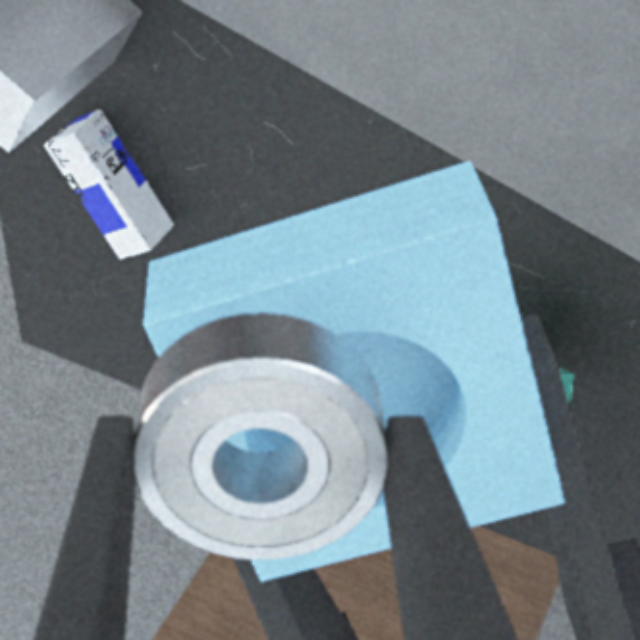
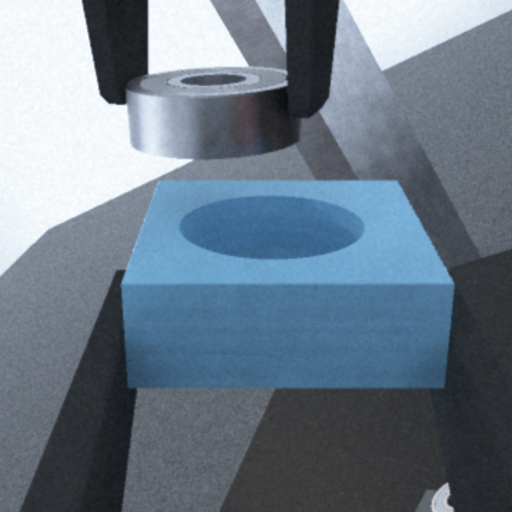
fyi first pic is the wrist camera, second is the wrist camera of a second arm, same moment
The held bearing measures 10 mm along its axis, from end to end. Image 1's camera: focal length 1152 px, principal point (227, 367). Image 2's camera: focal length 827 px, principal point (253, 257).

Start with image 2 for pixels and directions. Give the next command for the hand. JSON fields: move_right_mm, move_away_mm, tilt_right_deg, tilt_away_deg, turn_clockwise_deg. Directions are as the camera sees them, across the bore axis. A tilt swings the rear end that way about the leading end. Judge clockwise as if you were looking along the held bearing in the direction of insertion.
{"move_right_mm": 9.3, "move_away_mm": -13.9, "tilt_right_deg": 2, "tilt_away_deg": -1, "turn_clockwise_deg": 0}
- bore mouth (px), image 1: (354, 425)
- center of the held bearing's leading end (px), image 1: (260, 415)
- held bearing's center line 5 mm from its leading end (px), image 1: (260, 440)
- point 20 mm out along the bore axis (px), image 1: (371, 524)
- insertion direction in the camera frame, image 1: [-0.01, -0.56, 0.83]
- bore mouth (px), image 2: (271, 224)
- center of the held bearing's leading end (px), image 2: (216, 137)
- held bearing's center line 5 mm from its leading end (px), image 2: (215, 108)
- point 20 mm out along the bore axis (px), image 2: (272, 102)
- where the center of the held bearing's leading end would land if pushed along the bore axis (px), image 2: (217, 198)
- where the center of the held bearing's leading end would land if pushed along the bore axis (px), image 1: (257, 365)
